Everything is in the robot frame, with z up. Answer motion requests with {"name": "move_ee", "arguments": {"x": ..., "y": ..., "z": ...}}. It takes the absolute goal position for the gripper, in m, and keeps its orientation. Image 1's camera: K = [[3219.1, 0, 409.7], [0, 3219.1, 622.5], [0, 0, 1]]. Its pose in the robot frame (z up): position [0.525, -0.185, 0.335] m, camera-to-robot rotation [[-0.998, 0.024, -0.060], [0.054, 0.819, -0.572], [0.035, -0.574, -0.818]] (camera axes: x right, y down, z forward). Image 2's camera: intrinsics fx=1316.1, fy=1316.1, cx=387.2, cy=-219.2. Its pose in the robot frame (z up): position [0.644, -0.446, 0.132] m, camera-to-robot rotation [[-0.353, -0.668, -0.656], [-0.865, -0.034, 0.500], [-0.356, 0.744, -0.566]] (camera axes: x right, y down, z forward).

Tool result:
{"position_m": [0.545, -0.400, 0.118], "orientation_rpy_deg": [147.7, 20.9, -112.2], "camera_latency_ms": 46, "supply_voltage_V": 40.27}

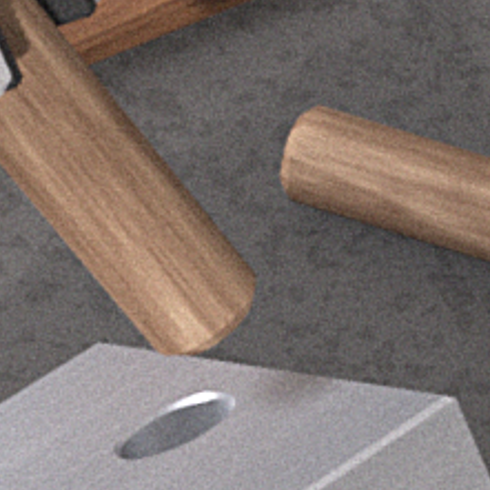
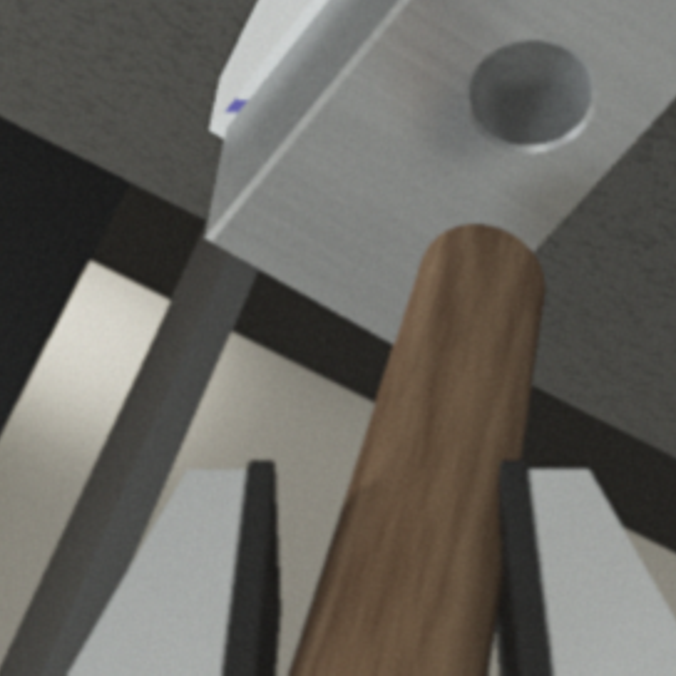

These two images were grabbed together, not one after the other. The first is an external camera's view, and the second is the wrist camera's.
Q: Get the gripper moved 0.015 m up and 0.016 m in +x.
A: {"name": "move_ee", "arguments": {"x": 0.561, "y": -0.400, "z": 0.133}}
